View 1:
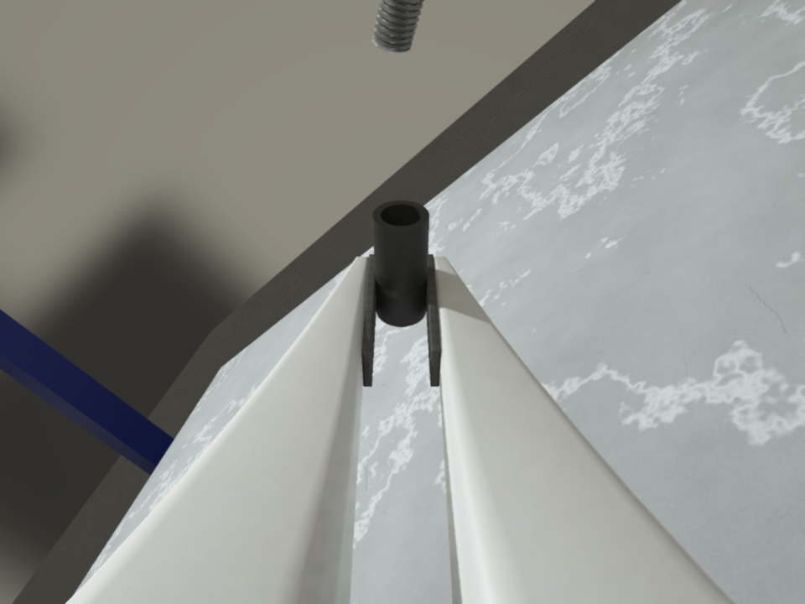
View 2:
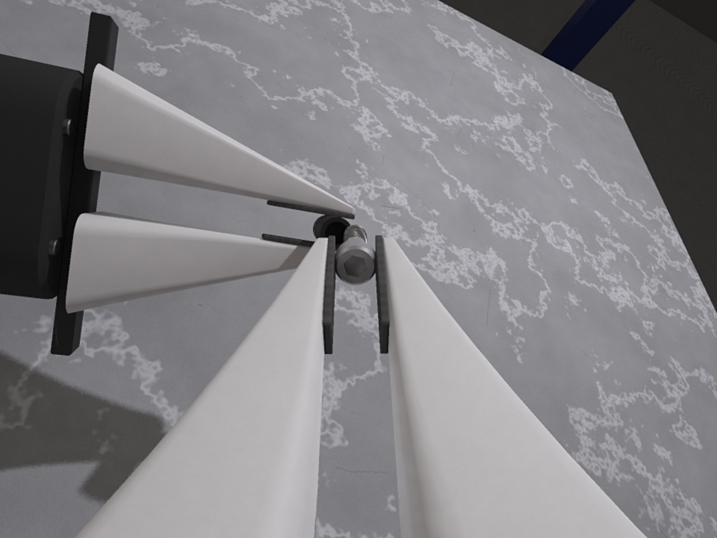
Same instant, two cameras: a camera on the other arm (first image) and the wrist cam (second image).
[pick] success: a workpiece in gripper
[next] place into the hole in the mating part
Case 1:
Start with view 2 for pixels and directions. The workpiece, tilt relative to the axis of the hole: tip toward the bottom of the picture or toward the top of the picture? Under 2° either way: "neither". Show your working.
Tip at [355, 235]
20 mm back along its center line: [355, 261]
If it were straight, that would be at [371, 241]
The difference has a component of 20.7 px toward the bottom of the picture
At about 4.48 px/mm, that's 20.7 / 4.48 = 4.6 mm
Its rear end leans asin(4.6 / 20) = 13° that way, so its tip points toward the top of the picture
Answer: Up
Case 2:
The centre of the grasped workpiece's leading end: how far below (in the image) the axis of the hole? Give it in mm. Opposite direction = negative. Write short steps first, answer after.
Tip at [355, 235], hole at [336, 233]
Gap along the axis ≈ 29.0 mm
Pushed straight in, it lands at [338, 229]
Its miss has a component of 4.1 px toward the top of the picture
Scale that way ≈ 3.19 px/mm
Offset = 4.1 / 3.19 = 1.3 mm
Answer: -1.3
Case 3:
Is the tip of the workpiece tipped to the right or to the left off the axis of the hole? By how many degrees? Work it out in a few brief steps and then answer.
Tip at [355, 235]
20 mm back along its center line: [355, 261]
If it were straight, that would be at [371, 241]
The difference has a component of 15.6 px to the left
At about 4.41 px/mm, that's 15.6 / 4.41 = 3.5 mm
Its rear end leans asin(3.5 / 20) = 10° that way, so its tip points to the right
Answer: 10° right
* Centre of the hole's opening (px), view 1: [401, 214]
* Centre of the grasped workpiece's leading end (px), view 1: [391, 44]
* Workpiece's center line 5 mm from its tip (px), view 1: [399, 10]
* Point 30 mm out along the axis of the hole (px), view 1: [400, 37]
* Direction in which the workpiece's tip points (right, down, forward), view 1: [-0.26, 0.65, 0.72]
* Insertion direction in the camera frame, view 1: [0.00, 0.77, 0.64]
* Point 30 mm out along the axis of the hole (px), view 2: [354, 240]
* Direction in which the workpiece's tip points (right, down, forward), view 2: [-0.01, -0.35, 0.94]
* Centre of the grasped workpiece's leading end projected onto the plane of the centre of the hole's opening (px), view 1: [393, 214]
